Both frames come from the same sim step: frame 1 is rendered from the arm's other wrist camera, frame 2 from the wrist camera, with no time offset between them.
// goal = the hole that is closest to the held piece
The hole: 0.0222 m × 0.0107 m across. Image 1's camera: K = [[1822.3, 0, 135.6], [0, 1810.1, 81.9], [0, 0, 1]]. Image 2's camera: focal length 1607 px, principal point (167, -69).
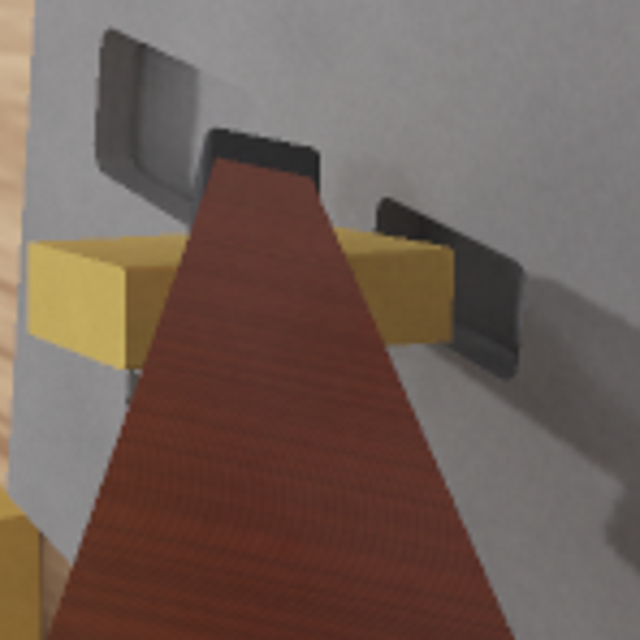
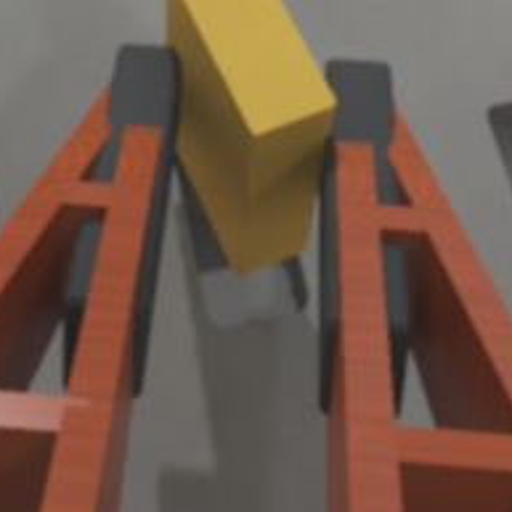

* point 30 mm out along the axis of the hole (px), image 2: (247, 87)
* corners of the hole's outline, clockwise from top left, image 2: (168, 137), (264, 119), (313, 309), (210, 330)
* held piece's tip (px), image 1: (387, 280)
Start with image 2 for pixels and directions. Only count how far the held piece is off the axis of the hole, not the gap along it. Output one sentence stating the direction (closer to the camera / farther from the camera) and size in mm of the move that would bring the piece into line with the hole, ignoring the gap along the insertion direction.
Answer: Move it 2.3 mm closer to the camera.
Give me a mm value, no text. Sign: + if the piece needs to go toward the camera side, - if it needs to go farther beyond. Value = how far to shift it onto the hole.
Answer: 2.3
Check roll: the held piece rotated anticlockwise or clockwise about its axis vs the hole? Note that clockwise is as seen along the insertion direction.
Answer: anticlockwise
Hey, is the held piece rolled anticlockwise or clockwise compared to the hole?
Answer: anticlockwise
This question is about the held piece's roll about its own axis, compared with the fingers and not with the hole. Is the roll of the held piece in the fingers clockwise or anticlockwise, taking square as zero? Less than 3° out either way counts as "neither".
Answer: anticlockwise
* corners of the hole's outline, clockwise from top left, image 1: (378, 192), (529, 267), (515, 387), (367, 300)
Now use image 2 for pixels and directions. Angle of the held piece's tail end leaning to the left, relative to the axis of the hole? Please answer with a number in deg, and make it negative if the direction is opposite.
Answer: -1
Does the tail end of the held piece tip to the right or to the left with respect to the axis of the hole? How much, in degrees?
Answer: 1° right
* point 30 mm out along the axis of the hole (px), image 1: (141, 318)
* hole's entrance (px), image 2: (238, 220)
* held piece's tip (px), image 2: (233, 183)
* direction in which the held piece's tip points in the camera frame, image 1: [0.90, -0.01, 0.44]
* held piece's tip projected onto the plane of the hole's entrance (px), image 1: (427, 276)
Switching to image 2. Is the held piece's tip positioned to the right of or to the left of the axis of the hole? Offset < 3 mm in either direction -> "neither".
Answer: neither
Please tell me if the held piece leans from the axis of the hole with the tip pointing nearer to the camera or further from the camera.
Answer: nearer
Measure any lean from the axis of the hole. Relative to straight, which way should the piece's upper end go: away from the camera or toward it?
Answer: Its upper end should go toward the camera.
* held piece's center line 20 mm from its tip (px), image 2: (243, 88)
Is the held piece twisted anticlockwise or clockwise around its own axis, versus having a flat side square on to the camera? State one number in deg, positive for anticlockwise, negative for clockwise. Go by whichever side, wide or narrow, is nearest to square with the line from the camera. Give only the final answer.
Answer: 29
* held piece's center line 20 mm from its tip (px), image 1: (187, 294)
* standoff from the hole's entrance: 4.2 mm
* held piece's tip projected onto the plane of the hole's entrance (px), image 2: (232, 199)
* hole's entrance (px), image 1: (443, 284)
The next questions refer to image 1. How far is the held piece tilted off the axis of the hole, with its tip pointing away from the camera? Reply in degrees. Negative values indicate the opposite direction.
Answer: -1
